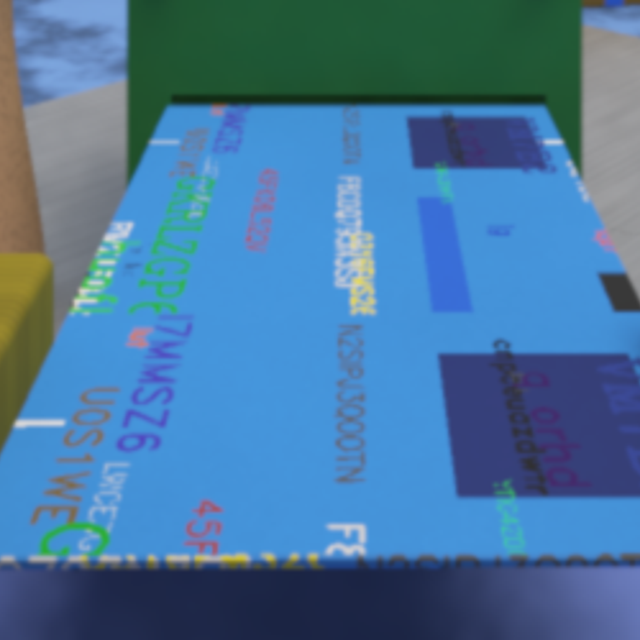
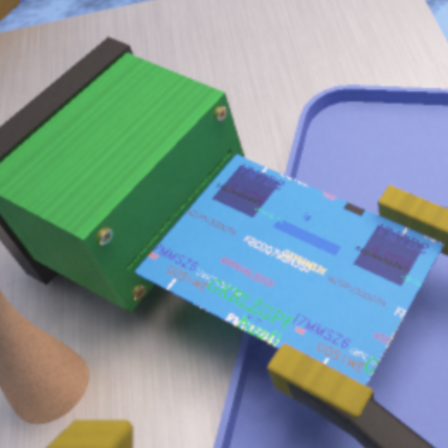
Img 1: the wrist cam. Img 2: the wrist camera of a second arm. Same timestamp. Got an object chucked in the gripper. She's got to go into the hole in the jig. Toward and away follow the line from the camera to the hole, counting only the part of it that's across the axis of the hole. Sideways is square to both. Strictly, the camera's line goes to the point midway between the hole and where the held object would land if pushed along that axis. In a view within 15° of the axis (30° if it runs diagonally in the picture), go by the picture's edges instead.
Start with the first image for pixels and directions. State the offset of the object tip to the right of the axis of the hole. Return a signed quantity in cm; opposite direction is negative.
-0.02
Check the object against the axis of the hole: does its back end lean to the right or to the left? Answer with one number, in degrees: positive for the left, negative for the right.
0
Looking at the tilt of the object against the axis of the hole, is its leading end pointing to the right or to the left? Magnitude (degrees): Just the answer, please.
0°
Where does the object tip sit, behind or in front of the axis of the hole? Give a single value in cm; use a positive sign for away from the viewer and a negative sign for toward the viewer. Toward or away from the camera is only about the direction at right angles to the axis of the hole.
0.00
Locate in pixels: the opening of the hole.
[357, 100]
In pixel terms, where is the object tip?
[356, 108]
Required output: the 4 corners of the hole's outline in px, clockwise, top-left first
[176, 95], [539, 95], [539, 106], [176, 106]
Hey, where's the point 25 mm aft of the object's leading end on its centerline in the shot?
[356, 181]
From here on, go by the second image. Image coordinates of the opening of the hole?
[182, 205]
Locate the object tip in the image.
[189, 209]
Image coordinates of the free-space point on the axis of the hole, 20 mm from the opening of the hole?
[227, 227]
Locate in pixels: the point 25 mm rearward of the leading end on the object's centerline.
[247, 237]
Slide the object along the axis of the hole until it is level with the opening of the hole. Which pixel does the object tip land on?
[181, 206]
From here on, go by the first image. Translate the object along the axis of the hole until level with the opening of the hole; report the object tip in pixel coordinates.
[356, 101]
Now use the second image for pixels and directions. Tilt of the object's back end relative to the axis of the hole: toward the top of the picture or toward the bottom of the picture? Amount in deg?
0°
